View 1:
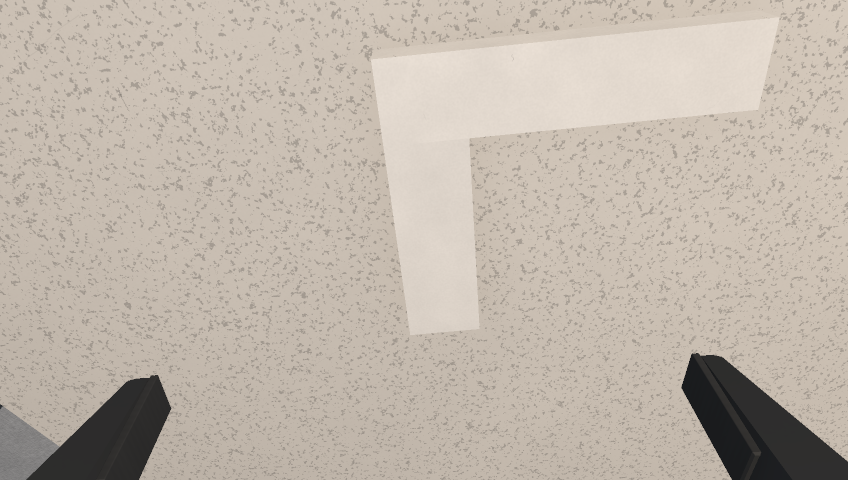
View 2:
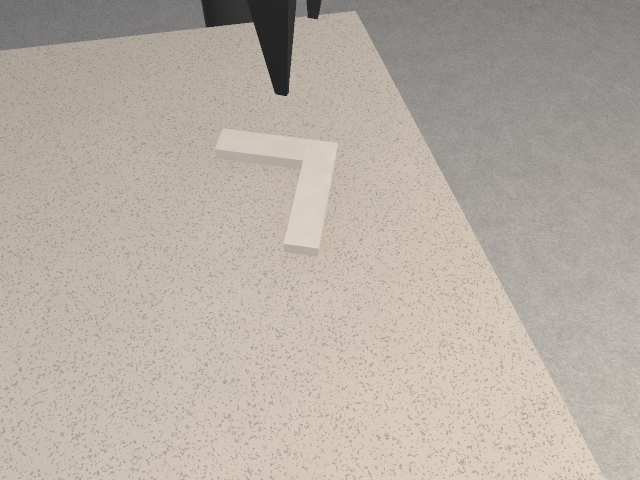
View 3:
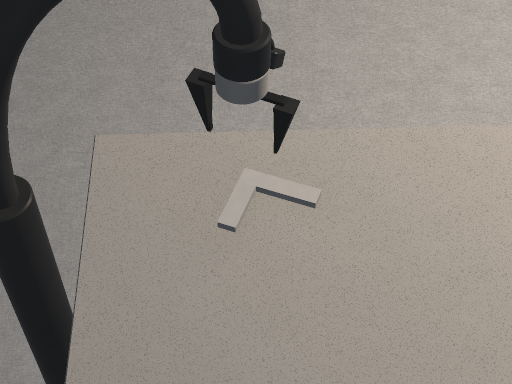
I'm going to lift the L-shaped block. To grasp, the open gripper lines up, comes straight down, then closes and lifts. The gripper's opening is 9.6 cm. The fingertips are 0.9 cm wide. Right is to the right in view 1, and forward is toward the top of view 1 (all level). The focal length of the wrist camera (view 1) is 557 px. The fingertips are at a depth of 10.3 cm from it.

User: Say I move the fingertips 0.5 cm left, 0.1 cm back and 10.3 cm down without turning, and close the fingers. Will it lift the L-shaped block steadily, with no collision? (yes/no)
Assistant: yes
